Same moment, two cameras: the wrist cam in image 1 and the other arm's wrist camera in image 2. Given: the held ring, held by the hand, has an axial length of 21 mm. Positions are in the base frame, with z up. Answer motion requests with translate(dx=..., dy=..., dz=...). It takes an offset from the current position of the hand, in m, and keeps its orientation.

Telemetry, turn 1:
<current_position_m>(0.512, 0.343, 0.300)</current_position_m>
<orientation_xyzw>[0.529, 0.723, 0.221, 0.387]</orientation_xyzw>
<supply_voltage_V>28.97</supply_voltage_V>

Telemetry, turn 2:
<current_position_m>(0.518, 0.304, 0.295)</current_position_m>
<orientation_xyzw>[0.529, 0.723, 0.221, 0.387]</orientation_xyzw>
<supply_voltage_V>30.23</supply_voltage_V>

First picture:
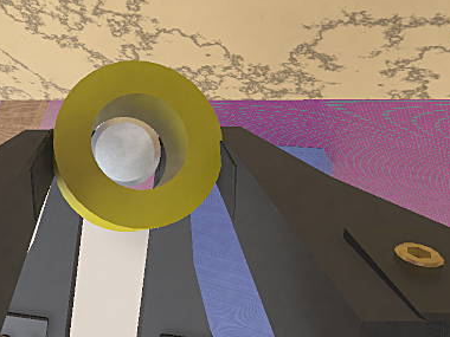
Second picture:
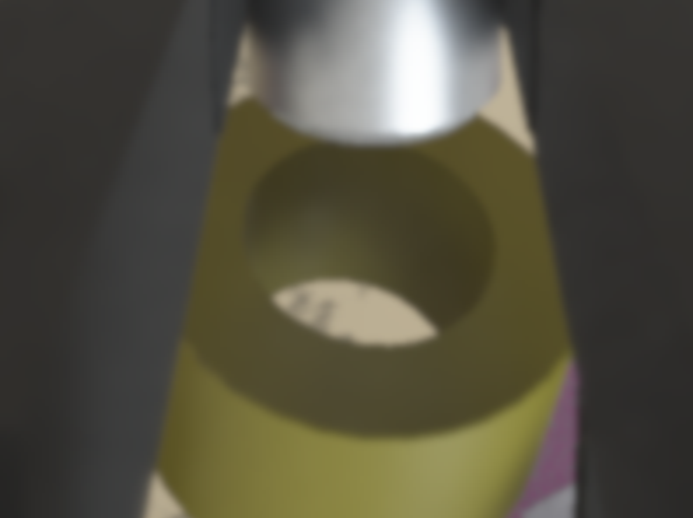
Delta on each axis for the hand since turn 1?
(0.006, -0.039, -0.005)
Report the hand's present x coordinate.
0.518 m
